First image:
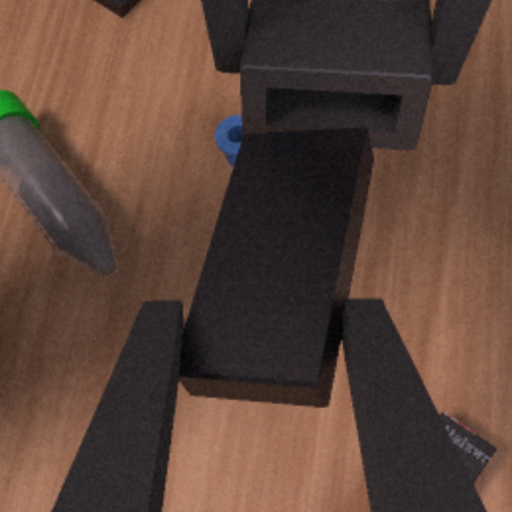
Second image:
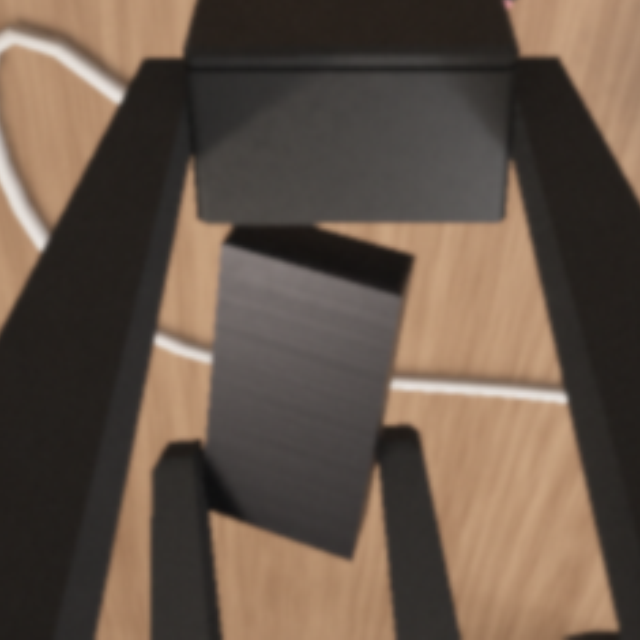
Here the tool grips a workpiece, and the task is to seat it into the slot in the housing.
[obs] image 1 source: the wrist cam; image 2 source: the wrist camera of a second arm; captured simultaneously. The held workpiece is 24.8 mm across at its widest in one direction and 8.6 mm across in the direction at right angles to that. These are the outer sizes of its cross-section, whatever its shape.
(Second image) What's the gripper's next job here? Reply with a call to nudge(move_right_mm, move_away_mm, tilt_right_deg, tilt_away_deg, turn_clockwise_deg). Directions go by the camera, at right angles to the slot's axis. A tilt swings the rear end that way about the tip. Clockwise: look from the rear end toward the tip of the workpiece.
nudge(4.1, 1.7, 7, 0, 16)

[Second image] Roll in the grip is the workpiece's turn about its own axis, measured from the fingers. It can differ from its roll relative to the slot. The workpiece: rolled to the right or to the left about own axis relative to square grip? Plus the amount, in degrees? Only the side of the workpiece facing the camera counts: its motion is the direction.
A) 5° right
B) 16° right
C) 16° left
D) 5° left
C

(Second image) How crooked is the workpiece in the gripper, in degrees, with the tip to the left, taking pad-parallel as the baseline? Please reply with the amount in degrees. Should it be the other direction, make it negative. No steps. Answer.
-13

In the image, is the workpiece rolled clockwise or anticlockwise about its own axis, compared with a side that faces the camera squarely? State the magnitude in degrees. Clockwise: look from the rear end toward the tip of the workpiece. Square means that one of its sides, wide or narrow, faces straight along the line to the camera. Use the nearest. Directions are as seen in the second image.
anticlockwise, 12°
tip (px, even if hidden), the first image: [309, 143]
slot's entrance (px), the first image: [331, 111]
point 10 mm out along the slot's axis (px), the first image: [329, 147]
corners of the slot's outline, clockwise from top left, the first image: [265, 87], [402, 95], [394, 133], [265, 125]
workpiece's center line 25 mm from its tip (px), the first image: [284, 245]
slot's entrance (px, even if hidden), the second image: [350, 172]
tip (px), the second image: [319, 245]
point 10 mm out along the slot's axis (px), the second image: [350, 232]
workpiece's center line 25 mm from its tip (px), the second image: [301, 380]
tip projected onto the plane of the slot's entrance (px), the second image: [318, 180]
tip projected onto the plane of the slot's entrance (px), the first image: [312, 103]
